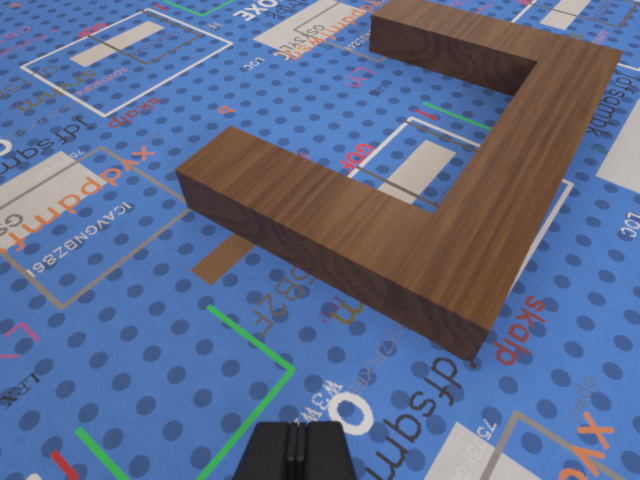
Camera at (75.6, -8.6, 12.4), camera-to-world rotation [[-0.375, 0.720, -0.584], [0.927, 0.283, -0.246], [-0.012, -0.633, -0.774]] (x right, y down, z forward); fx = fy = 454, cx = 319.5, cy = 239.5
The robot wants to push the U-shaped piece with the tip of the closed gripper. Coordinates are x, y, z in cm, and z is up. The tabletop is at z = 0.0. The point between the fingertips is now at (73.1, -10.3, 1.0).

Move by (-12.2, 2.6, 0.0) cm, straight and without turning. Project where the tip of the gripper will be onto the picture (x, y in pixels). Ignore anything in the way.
(491, 158)

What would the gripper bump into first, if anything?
The U-shaped piece

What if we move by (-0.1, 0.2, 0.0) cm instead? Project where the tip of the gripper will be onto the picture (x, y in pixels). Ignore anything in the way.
(308, 447)
